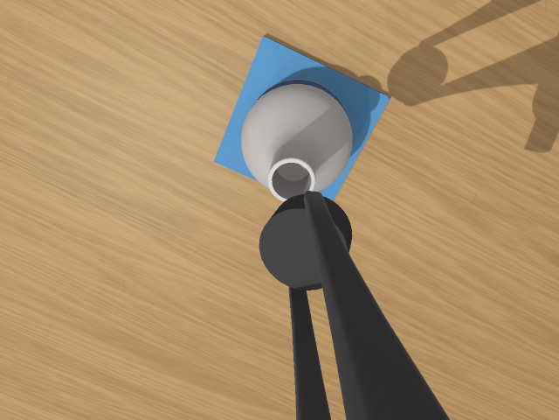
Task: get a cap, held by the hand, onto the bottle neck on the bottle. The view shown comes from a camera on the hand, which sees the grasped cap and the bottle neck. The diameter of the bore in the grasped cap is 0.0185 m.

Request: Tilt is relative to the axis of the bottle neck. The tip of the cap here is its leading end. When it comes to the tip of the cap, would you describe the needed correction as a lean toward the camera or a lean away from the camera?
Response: Toward
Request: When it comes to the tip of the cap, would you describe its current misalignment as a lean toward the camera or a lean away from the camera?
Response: Away
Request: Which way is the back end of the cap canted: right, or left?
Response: It's canted left.
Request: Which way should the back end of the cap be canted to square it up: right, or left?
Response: It should be canted right.
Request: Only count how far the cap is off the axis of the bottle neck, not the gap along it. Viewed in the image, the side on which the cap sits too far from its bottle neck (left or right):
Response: Right
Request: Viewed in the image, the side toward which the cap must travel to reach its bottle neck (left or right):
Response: Left
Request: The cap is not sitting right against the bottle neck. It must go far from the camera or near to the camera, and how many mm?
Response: Near to the camera, by 1.5 mm.
